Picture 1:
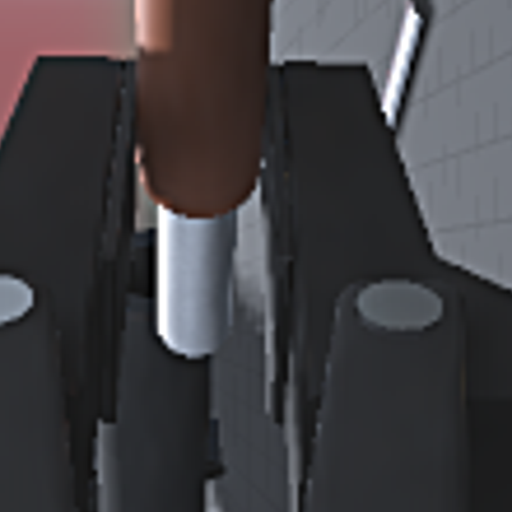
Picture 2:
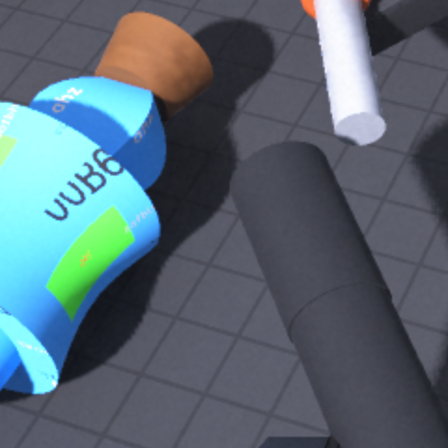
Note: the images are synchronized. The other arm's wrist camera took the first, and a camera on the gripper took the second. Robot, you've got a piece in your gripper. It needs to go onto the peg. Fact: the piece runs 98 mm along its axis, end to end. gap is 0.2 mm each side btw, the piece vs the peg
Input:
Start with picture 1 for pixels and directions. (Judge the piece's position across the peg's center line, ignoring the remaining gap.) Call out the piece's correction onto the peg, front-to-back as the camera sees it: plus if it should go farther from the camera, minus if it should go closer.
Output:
-10.1 mm
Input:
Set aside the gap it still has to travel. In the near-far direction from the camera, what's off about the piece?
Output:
It's too far from the camera.
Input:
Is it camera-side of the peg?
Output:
No.
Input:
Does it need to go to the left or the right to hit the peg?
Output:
right
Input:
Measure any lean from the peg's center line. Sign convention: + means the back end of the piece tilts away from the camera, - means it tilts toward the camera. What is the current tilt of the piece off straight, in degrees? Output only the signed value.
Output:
-13
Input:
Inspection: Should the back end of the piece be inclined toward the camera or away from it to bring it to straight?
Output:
The back end should be inclined 13° away from the camera.
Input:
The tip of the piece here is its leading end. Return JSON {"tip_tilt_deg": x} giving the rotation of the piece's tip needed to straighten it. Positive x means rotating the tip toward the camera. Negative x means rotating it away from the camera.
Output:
{"tip_tilt_deg": 13}
